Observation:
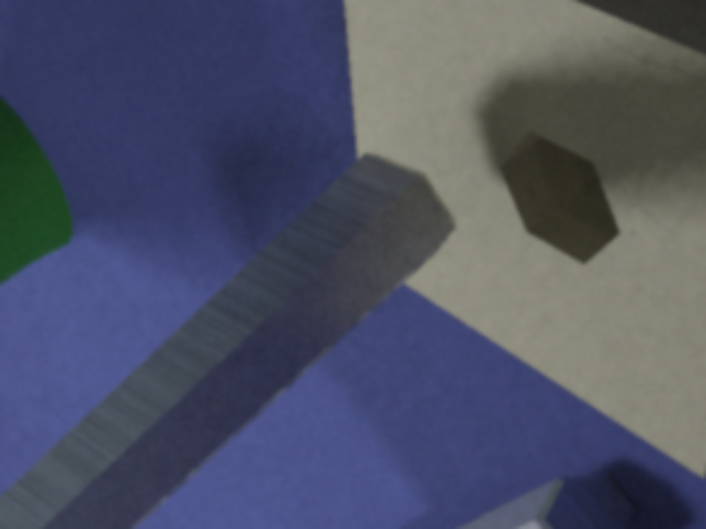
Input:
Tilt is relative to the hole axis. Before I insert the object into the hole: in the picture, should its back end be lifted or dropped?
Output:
Lifted
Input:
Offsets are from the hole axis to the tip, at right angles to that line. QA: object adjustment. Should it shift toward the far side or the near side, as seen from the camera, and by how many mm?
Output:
Near side, 5.0 mm
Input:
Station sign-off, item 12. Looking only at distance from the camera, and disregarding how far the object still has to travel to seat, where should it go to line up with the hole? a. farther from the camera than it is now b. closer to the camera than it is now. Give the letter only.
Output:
b
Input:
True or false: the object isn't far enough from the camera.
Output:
False
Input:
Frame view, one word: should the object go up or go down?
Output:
down
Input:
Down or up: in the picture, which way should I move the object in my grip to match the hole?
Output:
down
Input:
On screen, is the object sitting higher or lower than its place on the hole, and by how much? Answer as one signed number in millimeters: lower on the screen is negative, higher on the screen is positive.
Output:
+5.8 mm
